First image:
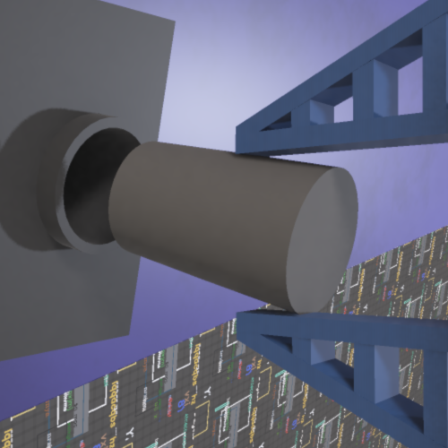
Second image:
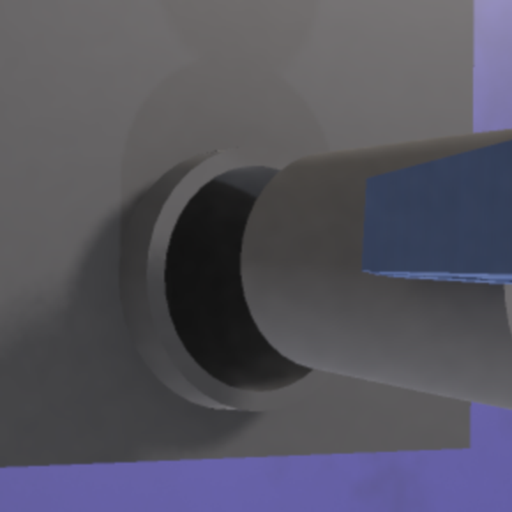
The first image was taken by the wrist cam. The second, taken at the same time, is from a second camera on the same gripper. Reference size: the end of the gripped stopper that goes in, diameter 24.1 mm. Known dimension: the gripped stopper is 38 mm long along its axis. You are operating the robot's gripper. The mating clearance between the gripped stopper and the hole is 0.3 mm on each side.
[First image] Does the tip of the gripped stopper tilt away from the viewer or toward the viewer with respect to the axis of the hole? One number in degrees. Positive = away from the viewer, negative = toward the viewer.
-4
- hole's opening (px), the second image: (261, 278)
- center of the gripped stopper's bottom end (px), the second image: (330, 261)
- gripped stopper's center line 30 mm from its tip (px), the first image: (280, 231)
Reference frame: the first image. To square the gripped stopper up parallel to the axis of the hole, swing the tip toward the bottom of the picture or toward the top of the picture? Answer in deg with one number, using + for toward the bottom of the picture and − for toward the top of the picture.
-1
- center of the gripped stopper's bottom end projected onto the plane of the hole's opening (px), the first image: (103, 186)
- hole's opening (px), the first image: (108, 187)
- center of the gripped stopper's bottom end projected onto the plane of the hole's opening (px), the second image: (262, 265)
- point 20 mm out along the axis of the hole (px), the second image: (378, 272)
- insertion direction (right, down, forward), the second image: [-0.61, 0.04, 0.79]
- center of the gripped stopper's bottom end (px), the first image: (146, 197)
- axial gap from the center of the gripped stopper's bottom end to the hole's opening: 12.1 mm
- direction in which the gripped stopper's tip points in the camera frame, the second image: [-0.61, -0.03, 0.80]
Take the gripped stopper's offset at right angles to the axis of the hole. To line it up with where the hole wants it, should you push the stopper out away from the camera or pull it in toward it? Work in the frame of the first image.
Push out
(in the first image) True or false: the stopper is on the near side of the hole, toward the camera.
True
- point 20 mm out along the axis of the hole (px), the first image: (181, 206)
